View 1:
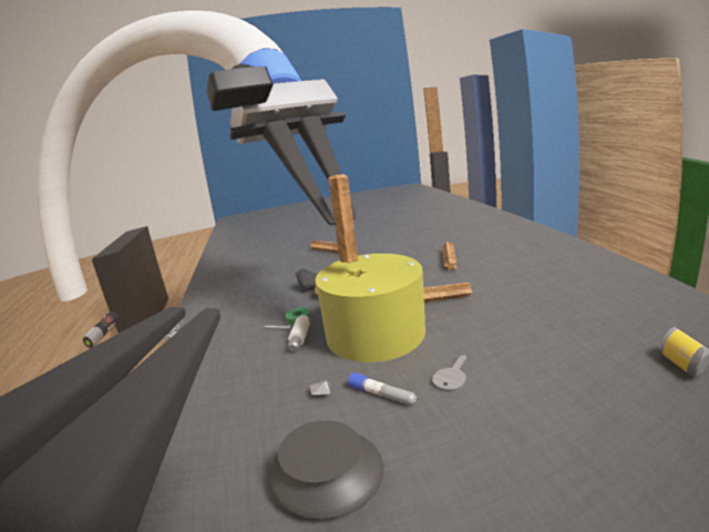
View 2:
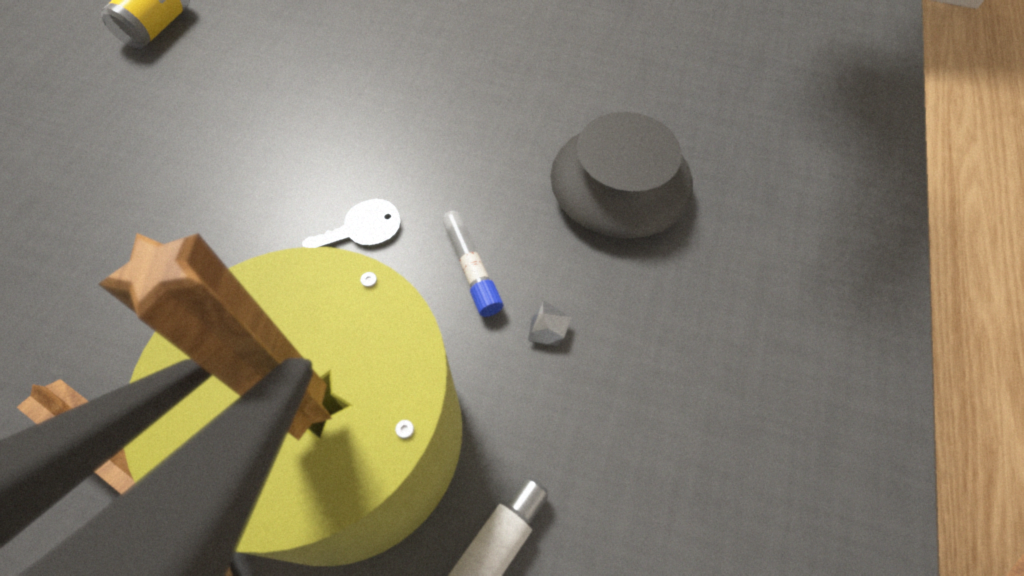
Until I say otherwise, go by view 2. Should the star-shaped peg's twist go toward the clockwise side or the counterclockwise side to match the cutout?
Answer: counterclockwise
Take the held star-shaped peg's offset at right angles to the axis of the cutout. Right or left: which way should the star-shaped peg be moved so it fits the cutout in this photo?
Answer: left
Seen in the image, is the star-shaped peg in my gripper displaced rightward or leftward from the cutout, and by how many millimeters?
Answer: Rightward, 2.0 mm
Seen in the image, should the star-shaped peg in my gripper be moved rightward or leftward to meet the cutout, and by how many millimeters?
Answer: Leftward, 2.0 mm
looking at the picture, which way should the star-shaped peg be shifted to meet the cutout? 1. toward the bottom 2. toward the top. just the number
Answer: 2
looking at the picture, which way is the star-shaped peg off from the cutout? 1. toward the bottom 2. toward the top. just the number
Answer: 1
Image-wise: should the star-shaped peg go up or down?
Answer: Up
